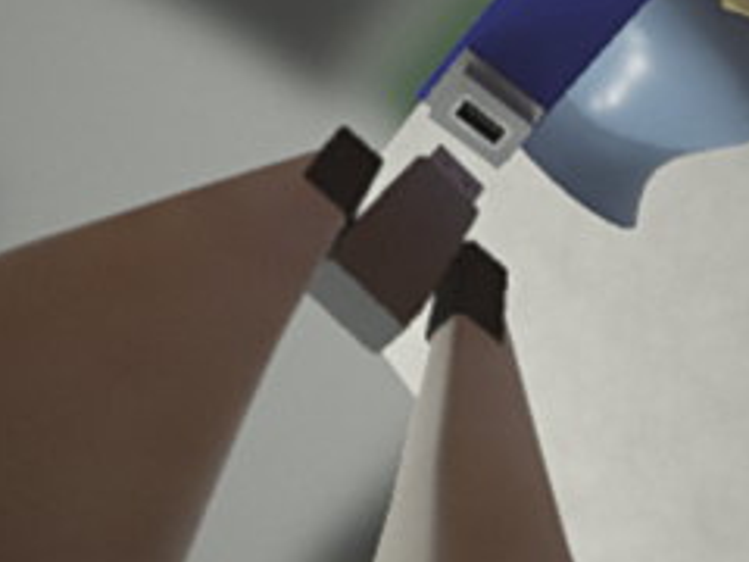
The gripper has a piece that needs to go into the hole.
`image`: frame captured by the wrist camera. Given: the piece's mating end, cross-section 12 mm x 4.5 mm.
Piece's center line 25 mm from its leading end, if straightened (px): [440, 227]
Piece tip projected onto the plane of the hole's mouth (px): [470, 122]
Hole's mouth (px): [480, 122]
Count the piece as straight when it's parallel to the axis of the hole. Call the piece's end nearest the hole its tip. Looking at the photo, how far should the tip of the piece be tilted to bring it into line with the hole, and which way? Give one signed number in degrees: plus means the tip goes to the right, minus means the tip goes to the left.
-9°
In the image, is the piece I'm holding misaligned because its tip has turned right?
Yes
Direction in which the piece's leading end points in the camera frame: [0.14, -0.38, 0.92]
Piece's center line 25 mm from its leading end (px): [416, 223]
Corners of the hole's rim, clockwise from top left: [465, 98], [507, 131], [494, 146], [452, 114]
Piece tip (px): [456, 171]
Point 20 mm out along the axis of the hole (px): [473, 151]
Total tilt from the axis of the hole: 9 degrees
